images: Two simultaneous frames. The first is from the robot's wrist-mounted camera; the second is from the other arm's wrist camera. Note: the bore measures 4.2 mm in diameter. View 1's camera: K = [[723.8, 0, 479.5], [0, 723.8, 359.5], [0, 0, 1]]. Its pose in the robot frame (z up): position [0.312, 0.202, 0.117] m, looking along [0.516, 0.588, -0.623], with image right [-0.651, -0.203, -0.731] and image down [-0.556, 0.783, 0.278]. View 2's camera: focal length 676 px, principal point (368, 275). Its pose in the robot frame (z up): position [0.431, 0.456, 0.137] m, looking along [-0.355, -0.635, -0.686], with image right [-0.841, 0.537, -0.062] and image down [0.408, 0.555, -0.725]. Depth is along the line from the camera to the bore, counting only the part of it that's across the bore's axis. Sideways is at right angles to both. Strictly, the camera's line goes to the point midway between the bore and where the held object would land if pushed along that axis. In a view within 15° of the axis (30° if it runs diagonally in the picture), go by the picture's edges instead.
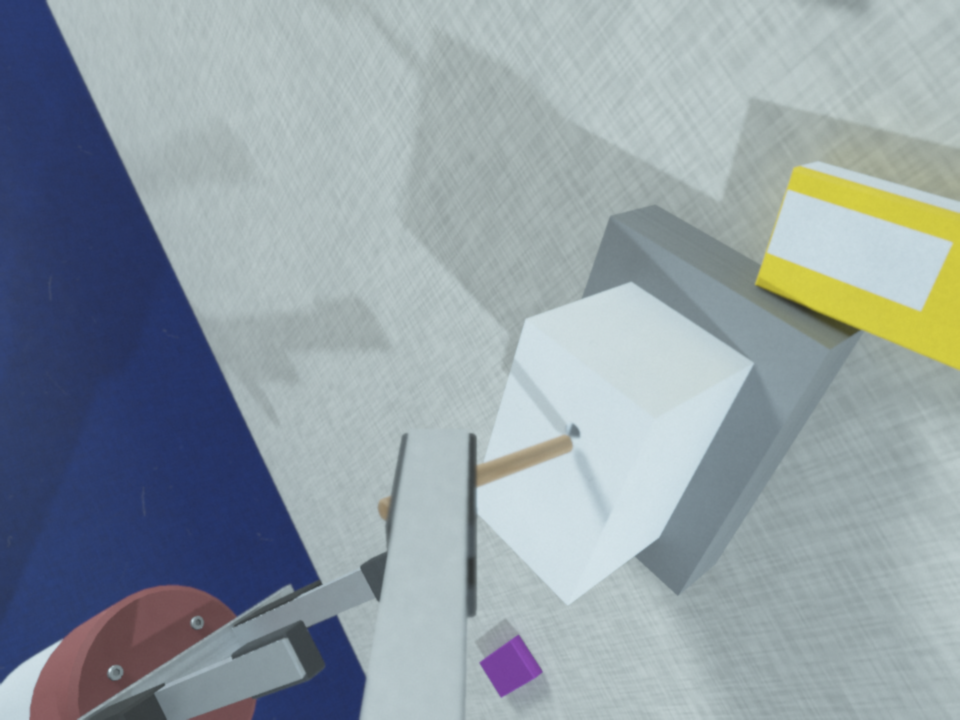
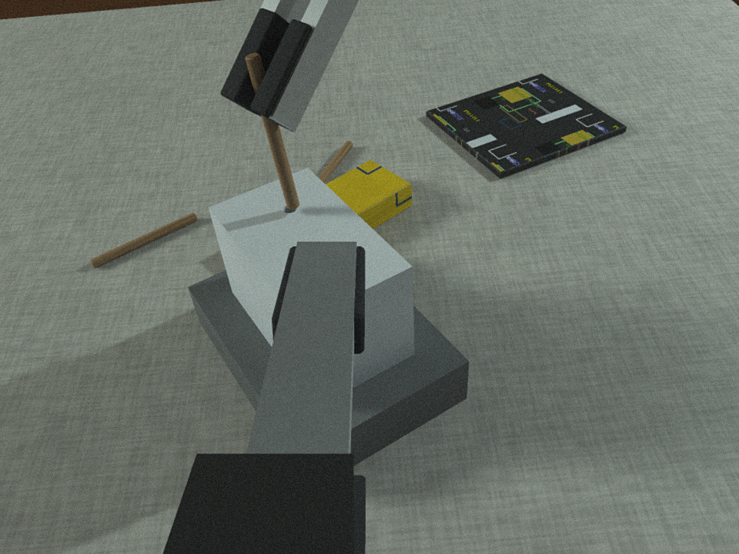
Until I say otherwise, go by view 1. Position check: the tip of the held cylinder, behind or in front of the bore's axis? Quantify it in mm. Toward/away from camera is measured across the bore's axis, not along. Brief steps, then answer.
View 1: tip at (567, 443), bore at (572, 432)
View 2: tip at (293, 206), bore at (289, 208)
Let g be the gap along the axis, d the offset away from view 1's camera, and s the offset downward in view 1
s ≈ 1.5 mm
In view 1 it looks 2.2 mm out along the axis: 0.73 g + 0.68 d = 2.2
In view 2 it looks 0.5 mm out along the axis: 0.8 g - 0.59 d - 0.09 s = 0.5
Solving: g = 1.8 mm, d = 1.3 mm
So: 1.3 mm behind
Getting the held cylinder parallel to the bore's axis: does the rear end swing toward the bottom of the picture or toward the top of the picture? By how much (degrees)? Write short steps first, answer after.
Tip at (567, 443)
30 mm back along its center line: (461, 482)
If it were straight, that would be at (460, 500)
The difference has a component of 15.4 px toward the top of the picture
At about 5.5 px/mm, that's 15.4 / 5.5 = 2.8 mm
Its rear end leans asin(2.8 / 30) = 5° that way, so its tip points toward the bottom of the picture
So: 5° down
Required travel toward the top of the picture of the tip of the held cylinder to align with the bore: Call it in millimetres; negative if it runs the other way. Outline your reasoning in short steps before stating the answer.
Tip at (567, 443), bore at (572, 432)
Gap along the axis ≈ 1.7 mm
Pushed straight in, it lands at (572, 440)
Its miss has a component of 7.2 px toward the bottom of the picture
Scale that way ≈ 4.78 px/mm
Offset = 7.2 / 4.78 = 1.5 mm
So: 1.5
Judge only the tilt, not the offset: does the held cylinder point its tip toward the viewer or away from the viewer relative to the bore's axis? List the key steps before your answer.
Tip at (567, 443)
30 mm back along its center line: (461, 482)
If it were straight, that would be at (460, 500)
The difference has a component of 7.2 px toward the viewer
At about 2.98 px/mm, that's 7.2 / 2.98 = 2.4 mm
Its rear end leans asin(2.4 / 30) = 5° that way, so its tip points away from the viewer
So: Away
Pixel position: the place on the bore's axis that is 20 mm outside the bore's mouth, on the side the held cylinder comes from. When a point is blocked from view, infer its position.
(505, 467)
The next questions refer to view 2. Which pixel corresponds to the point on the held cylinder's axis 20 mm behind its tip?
(277, 148)
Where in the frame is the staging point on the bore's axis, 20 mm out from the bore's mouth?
(279, 153)
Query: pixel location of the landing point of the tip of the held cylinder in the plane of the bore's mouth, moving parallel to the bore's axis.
(294, 211)
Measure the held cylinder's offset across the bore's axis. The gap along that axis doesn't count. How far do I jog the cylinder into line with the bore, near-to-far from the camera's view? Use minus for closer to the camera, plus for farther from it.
+1.5 mm
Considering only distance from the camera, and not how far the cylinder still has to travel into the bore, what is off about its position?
It is too close to the camera
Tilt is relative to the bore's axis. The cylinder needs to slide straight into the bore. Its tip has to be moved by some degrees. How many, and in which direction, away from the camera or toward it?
5 degrees, away from the camera.
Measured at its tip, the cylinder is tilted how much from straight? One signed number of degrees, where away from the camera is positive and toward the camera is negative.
-5°
